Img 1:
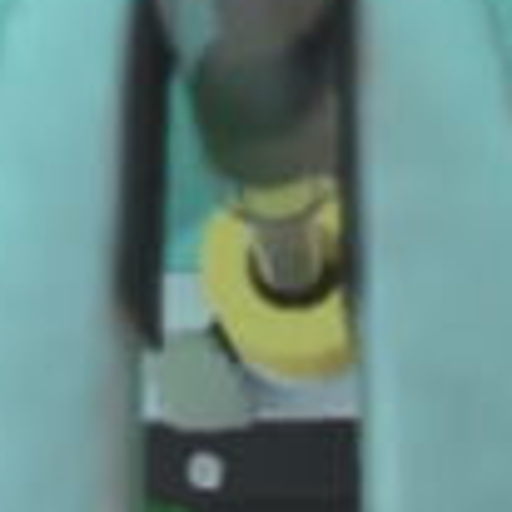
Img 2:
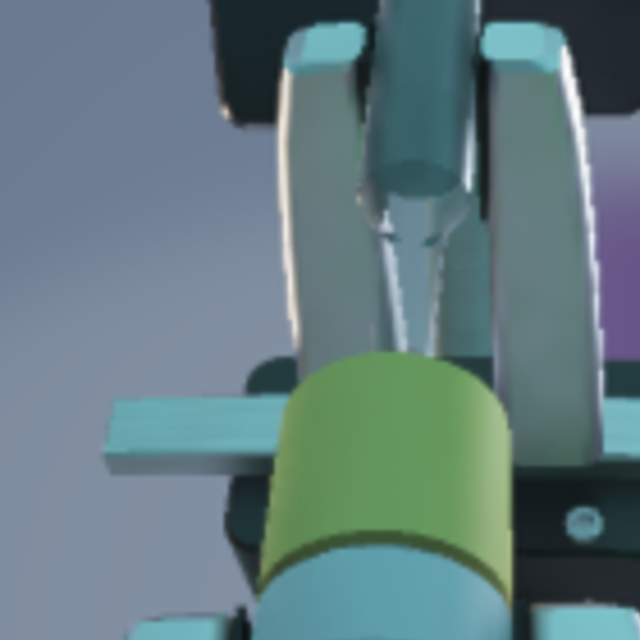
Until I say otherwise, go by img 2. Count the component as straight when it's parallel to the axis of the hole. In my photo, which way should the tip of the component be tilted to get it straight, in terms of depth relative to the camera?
Toward the camera

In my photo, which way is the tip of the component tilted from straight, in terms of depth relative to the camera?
Away from the camera

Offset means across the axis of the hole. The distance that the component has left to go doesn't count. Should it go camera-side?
Yes.

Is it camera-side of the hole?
No.

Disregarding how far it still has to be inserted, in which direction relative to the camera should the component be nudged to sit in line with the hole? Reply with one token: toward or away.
toward
